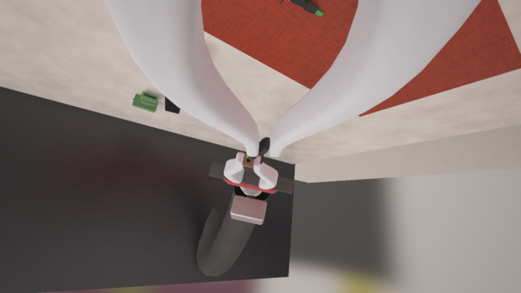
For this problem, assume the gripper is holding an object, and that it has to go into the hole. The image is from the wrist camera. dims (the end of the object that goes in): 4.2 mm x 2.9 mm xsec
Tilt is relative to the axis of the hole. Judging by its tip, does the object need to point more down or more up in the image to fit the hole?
down
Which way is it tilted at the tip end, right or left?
left
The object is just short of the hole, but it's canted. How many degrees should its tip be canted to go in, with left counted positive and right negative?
-15.3°
